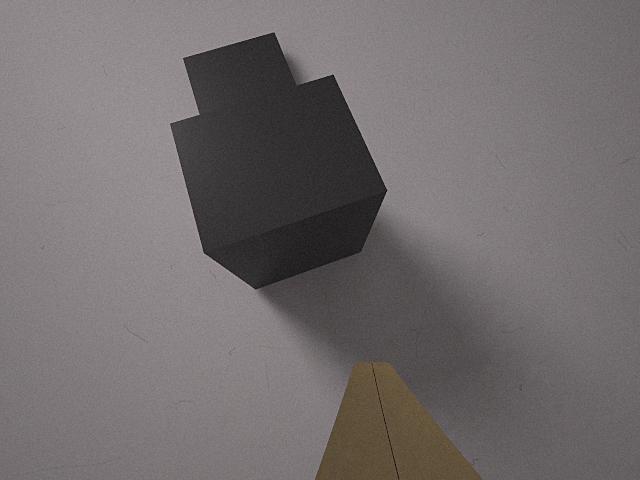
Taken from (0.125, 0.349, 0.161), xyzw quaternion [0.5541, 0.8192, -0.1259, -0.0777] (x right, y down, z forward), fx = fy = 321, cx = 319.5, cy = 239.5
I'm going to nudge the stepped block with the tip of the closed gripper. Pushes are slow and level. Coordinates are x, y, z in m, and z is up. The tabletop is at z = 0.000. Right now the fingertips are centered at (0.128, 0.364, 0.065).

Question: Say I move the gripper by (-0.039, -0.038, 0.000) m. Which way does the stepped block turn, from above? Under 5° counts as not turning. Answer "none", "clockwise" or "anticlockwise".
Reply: none

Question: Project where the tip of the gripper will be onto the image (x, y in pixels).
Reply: (298, 203)

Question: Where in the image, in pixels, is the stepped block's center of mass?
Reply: (276, 175)
